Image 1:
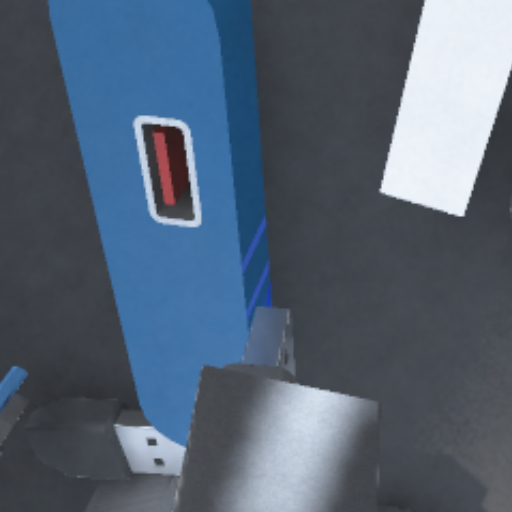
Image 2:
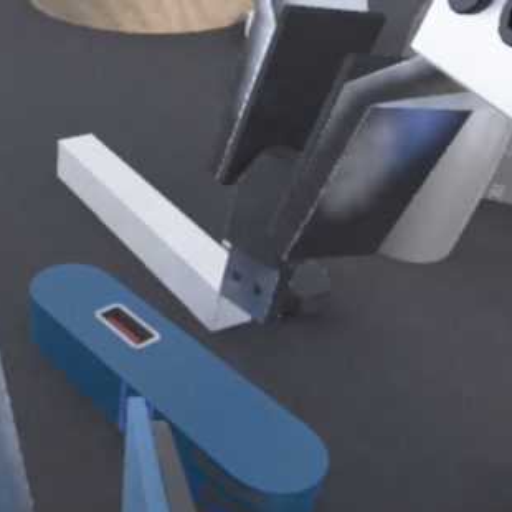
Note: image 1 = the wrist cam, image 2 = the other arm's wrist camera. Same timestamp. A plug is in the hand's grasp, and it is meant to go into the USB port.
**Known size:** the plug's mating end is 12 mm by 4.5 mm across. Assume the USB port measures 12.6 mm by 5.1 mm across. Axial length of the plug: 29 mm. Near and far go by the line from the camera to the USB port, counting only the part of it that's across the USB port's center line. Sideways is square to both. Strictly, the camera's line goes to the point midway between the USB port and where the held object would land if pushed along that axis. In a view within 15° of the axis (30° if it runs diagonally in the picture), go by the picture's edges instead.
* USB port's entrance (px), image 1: (169, 173)
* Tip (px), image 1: (276, 343)
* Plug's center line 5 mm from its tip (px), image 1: (270, 368)
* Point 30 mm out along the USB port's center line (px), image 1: (72, 320)
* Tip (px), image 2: (247, 306)
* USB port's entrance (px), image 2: (127, 325)
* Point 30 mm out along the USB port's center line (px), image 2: (139, 188)
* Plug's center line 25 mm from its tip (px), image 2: (284, 180)
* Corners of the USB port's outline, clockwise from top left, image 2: (98, 314), (117, 305), (156, 336), (136, 345)
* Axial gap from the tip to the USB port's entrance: 9.0 mm
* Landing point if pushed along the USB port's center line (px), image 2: (239, 343)
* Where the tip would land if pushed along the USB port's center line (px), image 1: (291, 302)

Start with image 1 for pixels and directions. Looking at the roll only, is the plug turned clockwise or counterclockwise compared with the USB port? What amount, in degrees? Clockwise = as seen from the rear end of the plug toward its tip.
0°

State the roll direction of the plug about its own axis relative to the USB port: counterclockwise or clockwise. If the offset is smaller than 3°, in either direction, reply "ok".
ok

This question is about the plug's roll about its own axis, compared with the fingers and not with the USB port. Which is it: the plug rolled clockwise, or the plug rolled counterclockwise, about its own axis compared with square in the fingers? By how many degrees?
Counterclockwise, 15°

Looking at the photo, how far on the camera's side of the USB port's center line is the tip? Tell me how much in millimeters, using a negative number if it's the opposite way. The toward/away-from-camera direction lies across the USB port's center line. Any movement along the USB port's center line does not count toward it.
-8.8

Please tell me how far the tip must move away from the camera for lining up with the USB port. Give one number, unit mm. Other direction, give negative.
-8.8

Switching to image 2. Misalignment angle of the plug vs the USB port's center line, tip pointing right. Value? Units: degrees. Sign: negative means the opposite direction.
-4

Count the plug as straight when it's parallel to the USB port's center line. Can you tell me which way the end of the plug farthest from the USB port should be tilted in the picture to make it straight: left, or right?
Left
